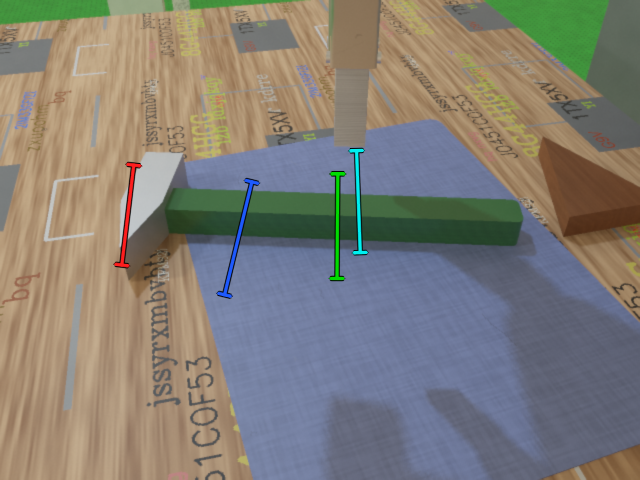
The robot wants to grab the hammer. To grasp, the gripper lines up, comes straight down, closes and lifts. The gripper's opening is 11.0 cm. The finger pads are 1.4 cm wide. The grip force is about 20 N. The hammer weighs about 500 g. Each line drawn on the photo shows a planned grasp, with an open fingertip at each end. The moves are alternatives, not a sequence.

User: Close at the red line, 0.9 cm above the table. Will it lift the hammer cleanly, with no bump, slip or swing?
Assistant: No.

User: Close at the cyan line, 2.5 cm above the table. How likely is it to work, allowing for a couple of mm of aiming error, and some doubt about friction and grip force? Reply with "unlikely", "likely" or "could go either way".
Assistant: unlikely

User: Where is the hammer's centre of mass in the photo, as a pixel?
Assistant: (176, 204)
